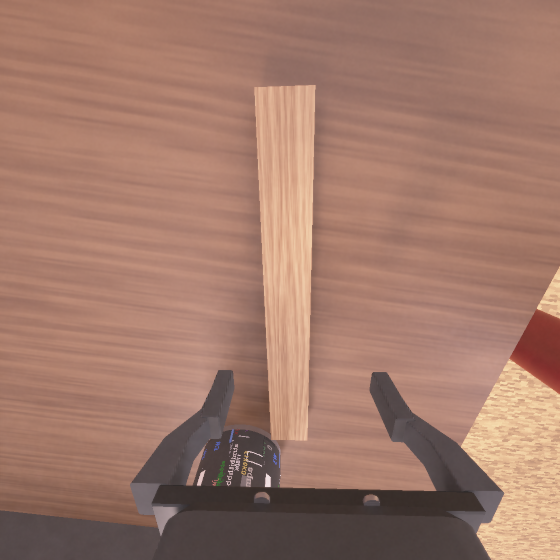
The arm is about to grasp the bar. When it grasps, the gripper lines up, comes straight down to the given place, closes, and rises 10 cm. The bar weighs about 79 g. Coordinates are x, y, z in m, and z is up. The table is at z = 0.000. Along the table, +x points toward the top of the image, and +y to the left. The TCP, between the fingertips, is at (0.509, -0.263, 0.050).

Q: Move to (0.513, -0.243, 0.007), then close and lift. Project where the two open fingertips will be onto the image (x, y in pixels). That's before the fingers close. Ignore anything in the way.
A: (219, 333) and (325, 334)

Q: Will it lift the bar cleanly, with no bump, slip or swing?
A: Yes
